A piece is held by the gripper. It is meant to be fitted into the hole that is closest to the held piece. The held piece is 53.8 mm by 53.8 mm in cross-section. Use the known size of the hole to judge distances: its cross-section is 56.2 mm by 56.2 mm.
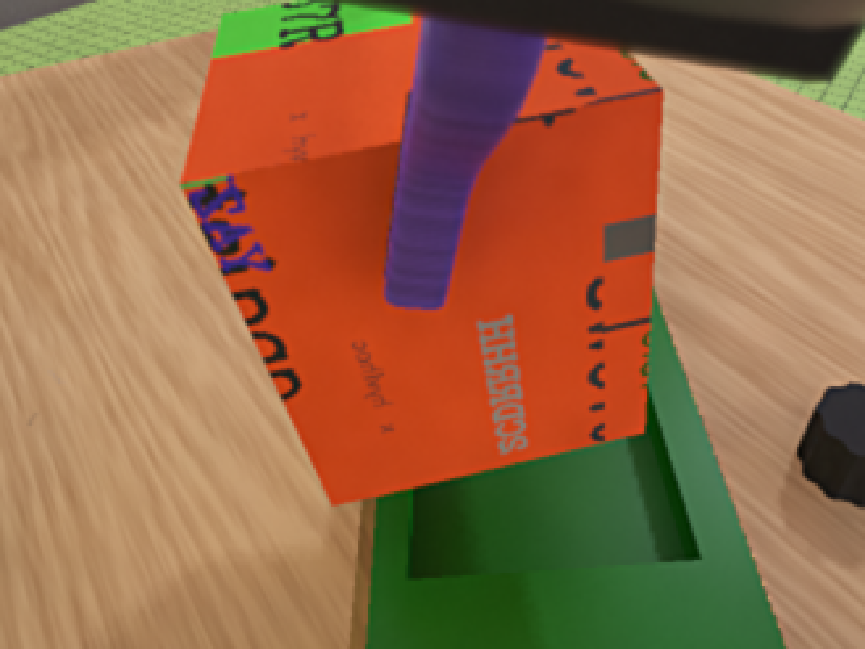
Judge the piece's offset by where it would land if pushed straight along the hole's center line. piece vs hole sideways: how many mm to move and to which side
15.6 mm, right

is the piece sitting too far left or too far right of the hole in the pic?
too far left

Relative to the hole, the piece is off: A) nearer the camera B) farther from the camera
B

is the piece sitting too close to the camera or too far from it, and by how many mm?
too far from the camera, 1.8 mm

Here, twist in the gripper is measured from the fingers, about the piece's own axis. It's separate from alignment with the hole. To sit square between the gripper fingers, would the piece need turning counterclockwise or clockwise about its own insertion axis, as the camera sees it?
Clockwise

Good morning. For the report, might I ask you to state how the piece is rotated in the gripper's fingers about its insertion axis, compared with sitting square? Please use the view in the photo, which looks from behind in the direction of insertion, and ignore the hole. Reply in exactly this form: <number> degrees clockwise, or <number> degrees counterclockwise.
8 degrees counterclockwise

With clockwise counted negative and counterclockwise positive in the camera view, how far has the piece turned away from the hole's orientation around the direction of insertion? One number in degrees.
+8°

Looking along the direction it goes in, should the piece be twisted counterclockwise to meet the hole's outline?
No.

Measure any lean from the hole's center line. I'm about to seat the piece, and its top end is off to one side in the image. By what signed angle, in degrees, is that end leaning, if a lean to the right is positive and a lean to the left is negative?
-6°

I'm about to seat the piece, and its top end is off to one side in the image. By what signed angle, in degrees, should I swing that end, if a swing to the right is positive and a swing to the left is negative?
6°
